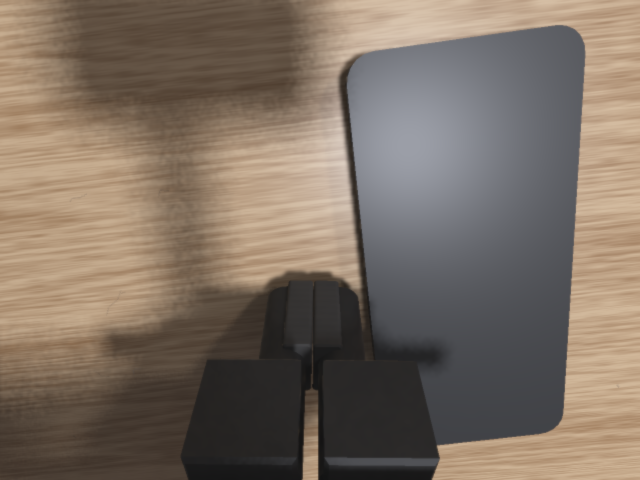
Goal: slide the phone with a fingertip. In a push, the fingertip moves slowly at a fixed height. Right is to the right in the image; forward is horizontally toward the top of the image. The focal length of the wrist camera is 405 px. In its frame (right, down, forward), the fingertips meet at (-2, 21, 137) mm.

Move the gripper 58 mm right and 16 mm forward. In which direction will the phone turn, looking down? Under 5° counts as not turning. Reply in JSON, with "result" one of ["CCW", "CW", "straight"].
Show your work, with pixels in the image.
The push goes from (313, 302) to (488, 258).
In the image, it goes mostly right.
The center of mass is at (464, 266).
The push's line passes through the center of mass.
Pushing right, through the center of mass, slides it with almost no turn.
Answer: {"result": "straight"}
